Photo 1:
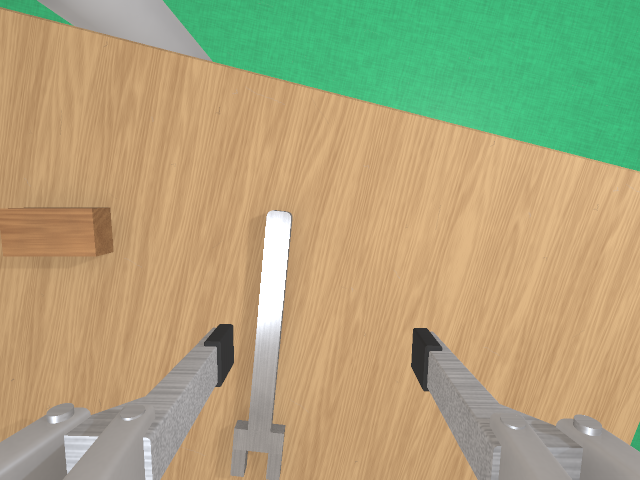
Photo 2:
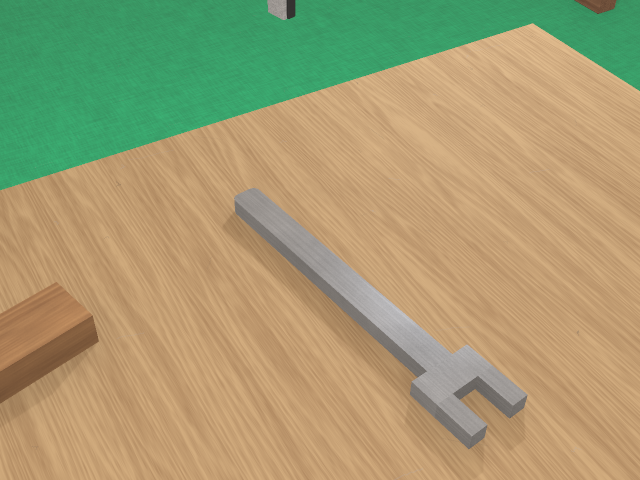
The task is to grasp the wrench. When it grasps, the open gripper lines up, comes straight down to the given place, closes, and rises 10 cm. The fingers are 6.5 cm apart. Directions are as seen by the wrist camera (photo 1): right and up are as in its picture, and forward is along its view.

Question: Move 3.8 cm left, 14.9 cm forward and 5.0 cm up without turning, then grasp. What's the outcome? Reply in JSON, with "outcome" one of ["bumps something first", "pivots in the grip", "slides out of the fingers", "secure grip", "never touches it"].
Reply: {"outcome": "pivots in the grip"}

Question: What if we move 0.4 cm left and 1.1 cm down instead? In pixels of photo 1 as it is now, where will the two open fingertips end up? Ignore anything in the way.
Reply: (223, 373) and (401, 377)

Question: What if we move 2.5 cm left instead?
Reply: (167, 344) and (344, 347)

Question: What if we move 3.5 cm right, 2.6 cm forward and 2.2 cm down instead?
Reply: (328, 374) and (475, 377)

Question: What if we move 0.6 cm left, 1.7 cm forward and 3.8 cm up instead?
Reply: (229, 241) and (386, 243)

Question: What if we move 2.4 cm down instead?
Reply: (234, 408) and (411, 412)

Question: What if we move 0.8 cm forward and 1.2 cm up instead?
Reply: (238, 306) and (406, 309)

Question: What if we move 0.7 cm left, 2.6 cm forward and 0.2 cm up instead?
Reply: (231, 320) and (378, 323)
